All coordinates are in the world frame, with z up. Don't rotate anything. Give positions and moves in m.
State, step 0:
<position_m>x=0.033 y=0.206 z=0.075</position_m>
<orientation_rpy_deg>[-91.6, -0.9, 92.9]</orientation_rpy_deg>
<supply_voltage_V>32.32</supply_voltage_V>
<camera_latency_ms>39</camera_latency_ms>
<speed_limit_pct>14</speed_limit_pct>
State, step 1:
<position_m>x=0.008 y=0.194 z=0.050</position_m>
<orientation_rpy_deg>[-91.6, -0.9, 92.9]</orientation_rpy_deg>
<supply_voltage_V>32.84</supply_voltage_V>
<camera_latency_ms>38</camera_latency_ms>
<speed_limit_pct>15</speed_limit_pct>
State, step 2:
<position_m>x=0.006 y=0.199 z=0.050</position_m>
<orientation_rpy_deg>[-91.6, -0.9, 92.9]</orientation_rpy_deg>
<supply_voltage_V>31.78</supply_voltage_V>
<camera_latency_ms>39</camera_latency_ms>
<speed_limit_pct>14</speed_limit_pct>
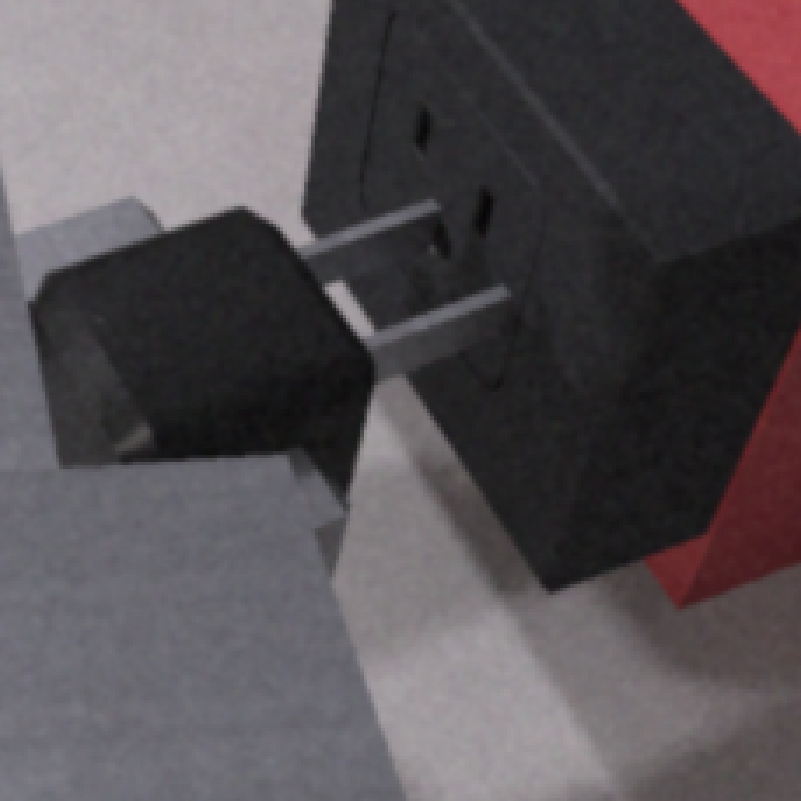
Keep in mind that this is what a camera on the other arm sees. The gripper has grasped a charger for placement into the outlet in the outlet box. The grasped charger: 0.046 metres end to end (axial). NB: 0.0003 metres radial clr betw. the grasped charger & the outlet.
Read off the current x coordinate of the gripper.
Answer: 0.006
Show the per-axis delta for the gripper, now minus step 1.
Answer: x=-0.002 y=0.005 z=0.000
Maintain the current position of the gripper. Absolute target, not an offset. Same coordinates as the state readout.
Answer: x=0.006 y=0.199 z=0.050
